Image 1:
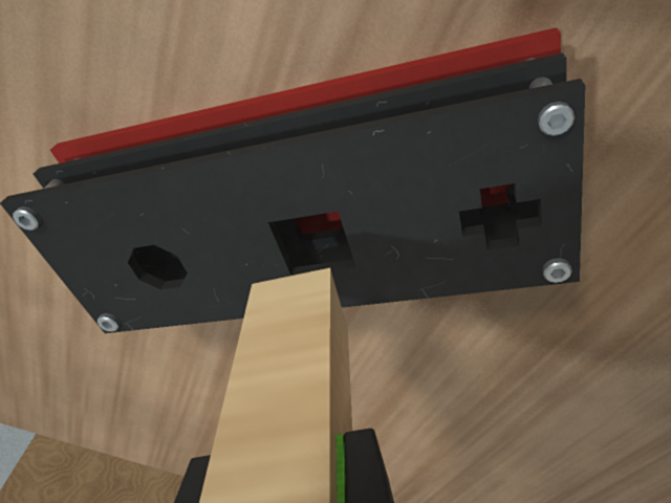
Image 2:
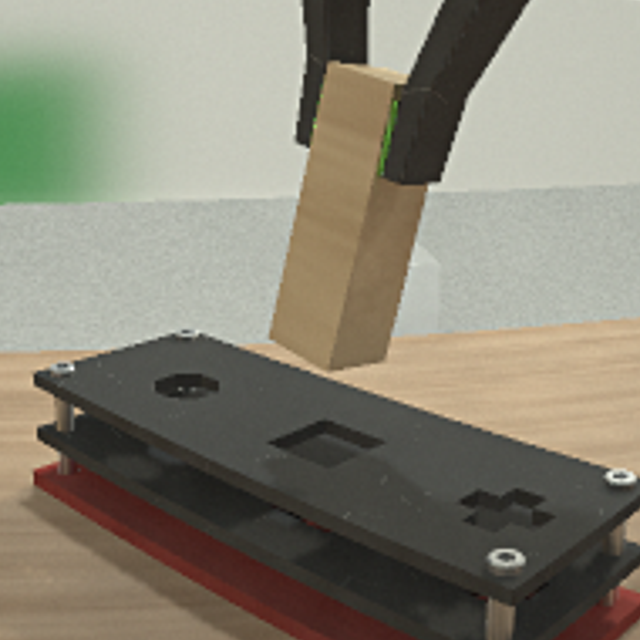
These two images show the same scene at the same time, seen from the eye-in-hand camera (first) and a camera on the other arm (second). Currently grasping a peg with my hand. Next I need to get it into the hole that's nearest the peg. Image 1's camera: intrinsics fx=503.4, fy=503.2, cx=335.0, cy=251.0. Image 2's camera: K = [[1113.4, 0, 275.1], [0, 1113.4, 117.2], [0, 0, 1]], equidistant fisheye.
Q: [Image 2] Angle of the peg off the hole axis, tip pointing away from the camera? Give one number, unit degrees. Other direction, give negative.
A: 1
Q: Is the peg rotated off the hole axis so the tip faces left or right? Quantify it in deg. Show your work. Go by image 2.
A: Tip at [326, 350]
50 mm back along its center line: [380, 118]
If it were straight, that would be at [328, 111]
The difference has a component of 51.7 px right
At about 5.04 px/mm, that's 51.7 / 5.04 = 10.3 mm
Its tail end leans asin(10.3 / 50) = 12° that way, so its tip points left
So: left, 12 deg
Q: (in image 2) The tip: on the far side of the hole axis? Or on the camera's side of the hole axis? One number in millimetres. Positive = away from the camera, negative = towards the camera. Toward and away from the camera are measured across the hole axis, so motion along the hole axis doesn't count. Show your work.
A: Image 2: tip at [326, 350], hole at [326, 442]
Image 1: tip at [301, 307], hole at [313, 245]
Let g be the gap along the axis, d the offset away from image 2's camera, and s the offset to the right in image 2
s ≈ -0.3 mm
In image 2 it looks 19.3 mm out along the axis: 0.91 g + 0.42 d = 19.3
In image 1 it looks 0.7 mm across the axis (right is positive): -0.94 d + 0.34 s = 0.7
Solving: g = 21.6 mm, d = -0.9 mm
So: -0.9
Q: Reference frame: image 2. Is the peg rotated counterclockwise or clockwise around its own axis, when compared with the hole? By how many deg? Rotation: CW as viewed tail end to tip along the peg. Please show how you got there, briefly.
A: Across its tip, its midline runs from [297, 334] to [356, 367]
Matched to the hole, that would run from [297, 334] to [357, 367]
So it's rolled about 2° clockwise
So: clockwise, 2 deg
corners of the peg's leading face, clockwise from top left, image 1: [252, 284], [330, 267], [347, 330], [275, 344]
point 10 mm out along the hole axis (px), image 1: [306, 271]
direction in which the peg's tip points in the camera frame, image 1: [-0.01, -0.50, 0.86]
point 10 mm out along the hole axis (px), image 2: [327, 400]
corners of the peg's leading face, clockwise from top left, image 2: [268, 338], [326, 329], [384, 361], [327, 372]
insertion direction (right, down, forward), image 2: [0.00, 0.99, 0.14]
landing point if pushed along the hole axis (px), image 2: [325, 444]
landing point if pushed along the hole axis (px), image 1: [315, 247]
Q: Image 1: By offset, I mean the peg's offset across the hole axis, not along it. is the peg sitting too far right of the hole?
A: yes
